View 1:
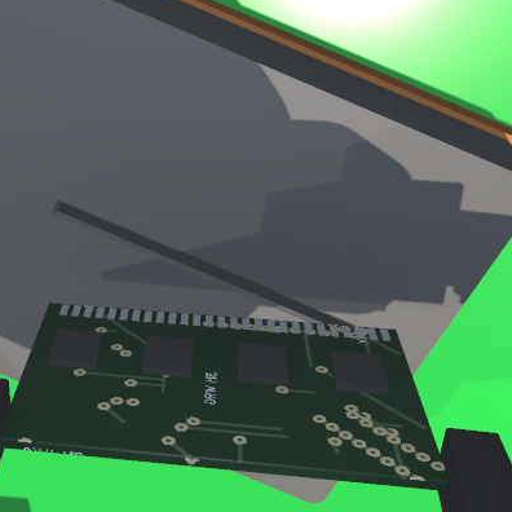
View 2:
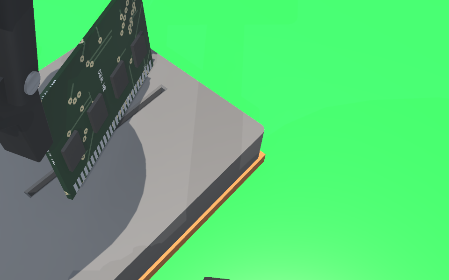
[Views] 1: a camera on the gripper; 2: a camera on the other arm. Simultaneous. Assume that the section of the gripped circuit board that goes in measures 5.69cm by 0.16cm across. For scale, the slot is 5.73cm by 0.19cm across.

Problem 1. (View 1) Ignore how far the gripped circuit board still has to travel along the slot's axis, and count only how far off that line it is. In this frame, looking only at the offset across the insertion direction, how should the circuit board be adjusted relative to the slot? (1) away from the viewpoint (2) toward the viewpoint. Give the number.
2

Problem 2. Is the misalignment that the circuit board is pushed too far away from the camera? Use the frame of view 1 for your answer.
Yes

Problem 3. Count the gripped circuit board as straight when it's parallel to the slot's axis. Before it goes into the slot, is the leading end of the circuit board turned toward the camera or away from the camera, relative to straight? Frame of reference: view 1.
away

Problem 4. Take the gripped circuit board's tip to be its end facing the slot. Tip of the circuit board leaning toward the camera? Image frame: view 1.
No

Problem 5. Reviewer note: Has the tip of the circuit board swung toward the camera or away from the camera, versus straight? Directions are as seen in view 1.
The tip has swung 5° away from the camera.

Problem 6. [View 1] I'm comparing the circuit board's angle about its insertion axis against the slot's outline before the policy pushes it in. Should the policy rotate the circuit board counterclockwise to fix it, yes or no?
No.

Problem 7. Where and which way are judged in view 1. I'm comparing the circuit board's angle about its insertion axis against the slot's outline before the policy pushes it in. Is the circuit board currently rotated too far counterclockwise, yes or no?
Yes.

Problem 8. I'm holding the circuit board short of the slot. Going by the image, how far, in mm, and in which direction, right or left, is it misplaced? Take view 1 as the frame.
1.4 mm, right

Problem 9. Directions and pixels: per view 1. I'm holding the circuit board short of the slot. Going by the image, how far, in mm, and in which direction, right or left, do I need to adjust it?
1.4 mm, left
